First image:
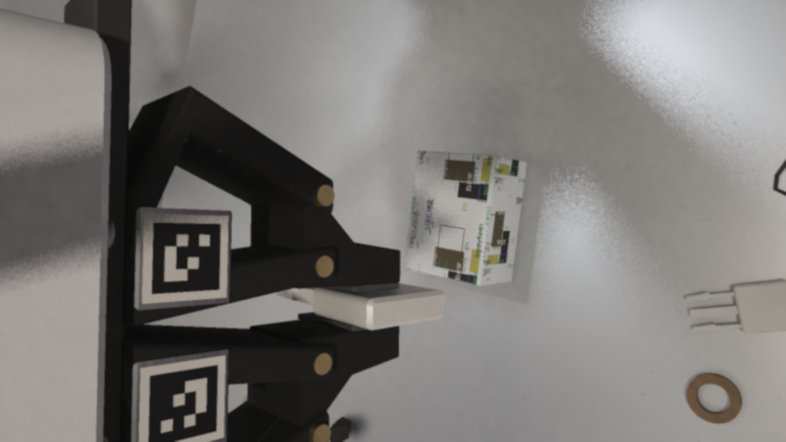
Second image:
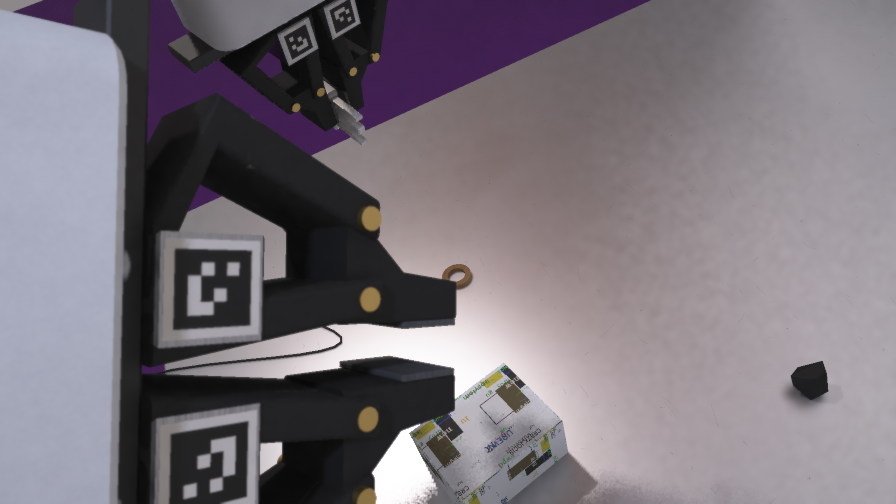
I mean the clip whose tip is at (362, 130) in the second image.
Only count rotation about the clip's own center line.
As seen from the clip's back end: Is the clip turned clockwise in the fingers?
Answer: no
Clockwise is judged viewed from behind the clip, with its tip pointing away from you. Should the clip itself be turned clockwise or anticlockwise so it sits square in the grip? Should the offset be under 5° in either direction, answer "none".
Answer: none
